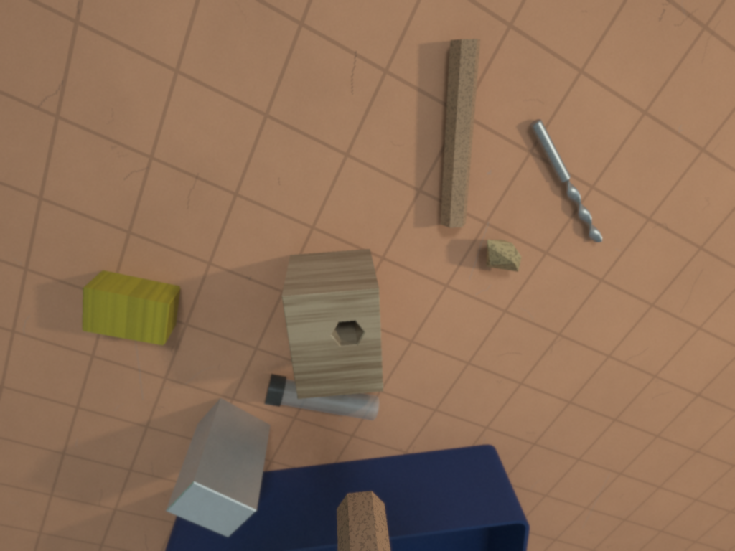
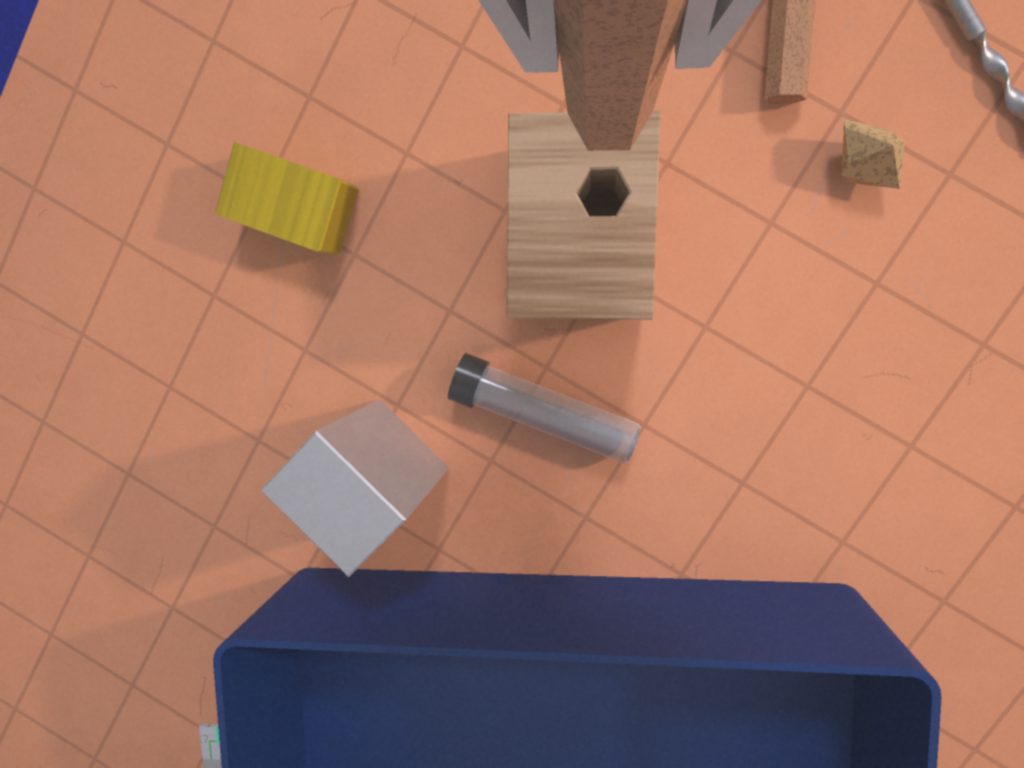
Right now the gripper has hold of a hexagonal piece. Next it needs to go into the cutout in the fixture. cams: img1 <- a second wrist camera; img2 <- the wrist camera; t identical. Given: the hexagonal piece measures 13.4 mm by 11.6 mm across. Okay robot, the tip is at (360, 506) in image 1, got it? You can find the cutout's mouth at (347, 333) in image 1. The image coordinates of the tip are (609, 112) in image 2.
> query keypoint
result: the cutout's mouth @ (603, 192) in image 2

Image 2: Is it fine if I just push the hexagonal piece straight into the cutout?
Yes. It's lined up and straight, so guide it straight in.
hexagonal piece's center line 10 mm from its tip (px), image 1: (363, 540)
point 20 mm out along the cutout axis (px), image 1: (349, 359)
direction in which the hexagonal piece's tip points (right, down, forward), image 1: [-0.08, -0.42, 0.90]
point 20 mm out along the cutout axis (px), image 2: (603, 181)
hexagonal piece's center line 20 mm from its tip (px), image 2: (613, 71)
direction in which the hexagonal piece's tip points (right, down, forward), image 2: [0.12, -0.13, 0.99]
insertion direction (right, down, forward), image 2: [0.12, -0.13, 0.98]
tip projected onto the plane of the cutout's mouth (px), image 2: (603, 192)
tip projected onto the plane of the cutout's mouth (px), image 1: (347, 333)
